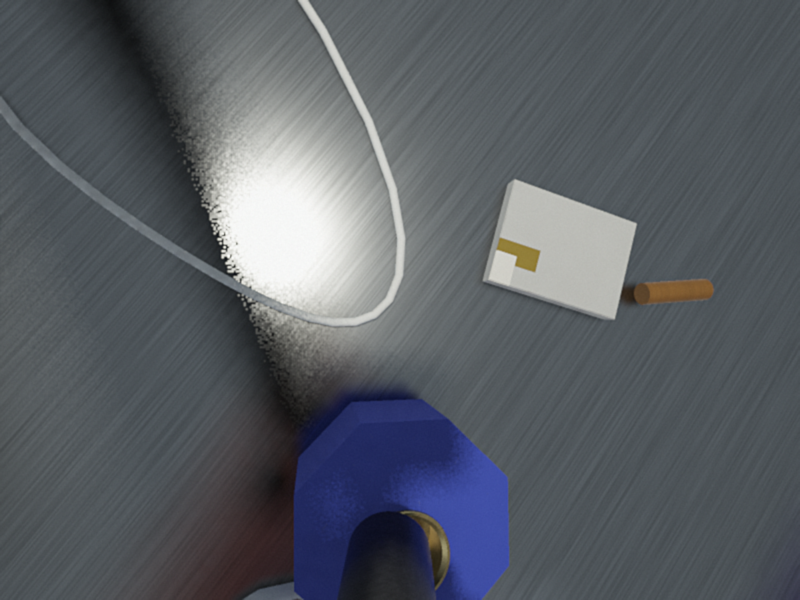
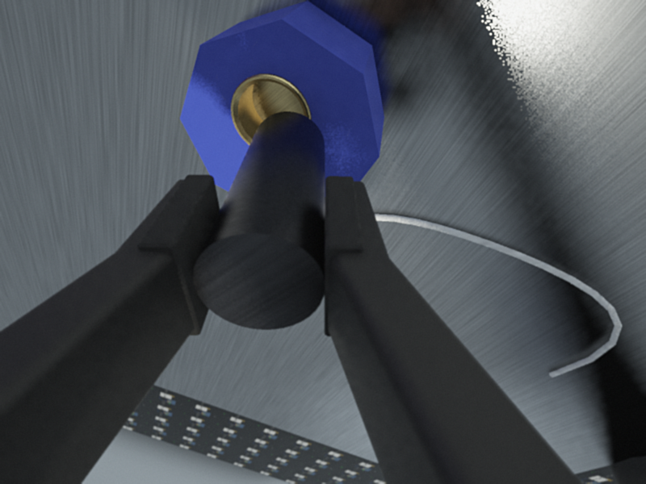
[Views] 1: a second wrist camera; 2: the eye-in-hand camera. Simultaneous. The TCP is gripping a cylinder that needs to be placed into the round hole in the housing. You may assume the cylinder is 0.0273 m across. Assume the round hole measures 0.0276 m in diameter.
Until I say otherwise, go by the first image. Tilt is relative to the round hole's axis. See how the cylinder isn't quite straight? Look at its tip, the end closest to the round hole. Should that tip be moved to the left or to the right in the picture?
Left
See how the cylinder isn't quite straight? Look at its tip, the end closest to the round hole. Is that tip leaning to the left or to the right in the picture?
Right
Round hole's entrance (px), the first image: (406, 559)
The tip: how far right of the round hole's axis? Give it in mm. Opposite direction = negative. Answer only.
-4.9
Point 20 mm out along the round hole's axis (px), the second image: (254, 141)
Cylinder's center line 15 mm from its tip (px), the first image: (387, 581)
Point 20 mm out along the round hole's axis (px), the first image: (419, 593)
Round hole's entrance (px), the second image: (270, 118)
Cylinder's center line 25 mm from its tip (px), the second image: (283, 176)
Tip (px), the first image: (388, 552)
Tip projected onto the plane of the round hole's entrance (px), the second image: (295, 135)
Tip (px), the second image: (289, 147)
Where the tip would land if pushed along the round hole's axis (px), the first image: (383, 536)
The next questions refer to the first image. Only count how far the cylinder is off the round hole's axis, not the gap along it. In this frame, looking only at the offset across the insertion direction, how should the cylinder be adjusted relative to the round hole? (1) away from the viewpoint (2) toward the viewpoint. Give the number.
1
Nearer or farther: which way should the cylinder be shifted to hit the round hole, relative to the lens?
Farther
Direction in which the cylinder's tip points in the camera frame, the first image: [0.00, 0.00, 1.00]
